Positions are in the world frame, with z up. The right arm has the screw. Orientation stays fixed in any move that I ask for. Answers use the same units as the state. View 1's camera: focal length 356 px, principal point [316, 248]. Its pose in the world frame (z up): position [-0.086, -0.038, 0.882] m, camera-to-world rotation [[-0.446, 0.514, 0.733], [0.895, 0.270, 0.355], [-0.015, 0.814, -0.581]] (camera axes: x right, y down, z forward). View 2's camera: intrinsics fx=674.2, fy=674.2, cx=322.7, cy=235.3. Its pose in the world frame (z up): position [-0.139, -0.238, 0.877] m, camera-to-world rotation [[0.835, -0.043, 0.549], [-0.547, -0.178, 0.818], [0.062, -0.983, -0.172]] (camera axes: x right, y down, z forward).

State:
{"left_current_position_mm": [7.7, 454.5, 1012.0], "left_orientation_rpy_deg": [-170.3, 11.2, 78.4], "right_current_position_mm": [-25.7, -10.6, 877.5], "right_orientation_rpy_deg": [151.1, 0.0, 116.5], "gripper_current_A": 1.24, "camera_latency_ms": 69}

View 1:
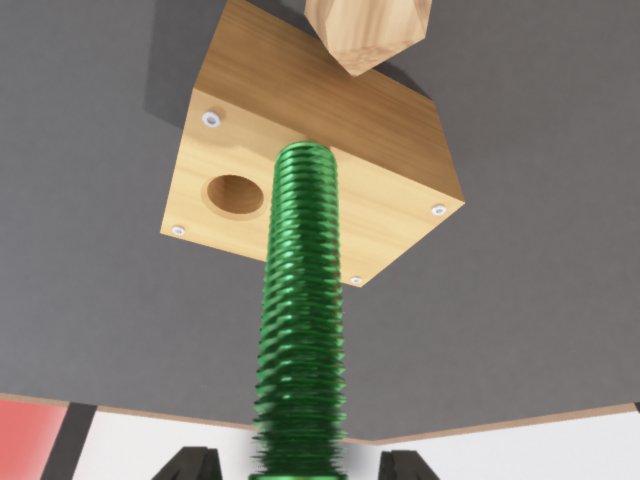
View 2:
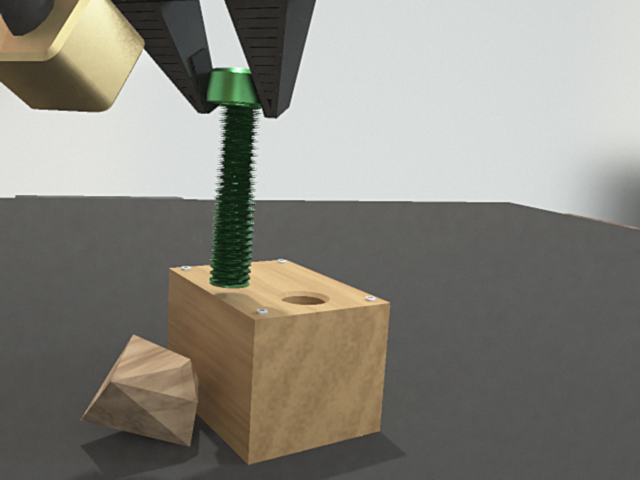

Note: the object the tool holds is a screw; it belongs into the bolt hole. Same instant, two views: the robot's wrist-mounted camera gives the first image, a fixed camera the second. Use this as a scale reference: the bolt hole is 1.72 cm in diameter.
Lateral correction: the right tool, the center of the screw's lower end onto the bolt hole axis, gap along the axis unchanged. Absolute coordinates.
[0.4, -22.2, 877.5]
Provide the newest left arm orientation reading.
[-170.3, 11.2, 78.4]
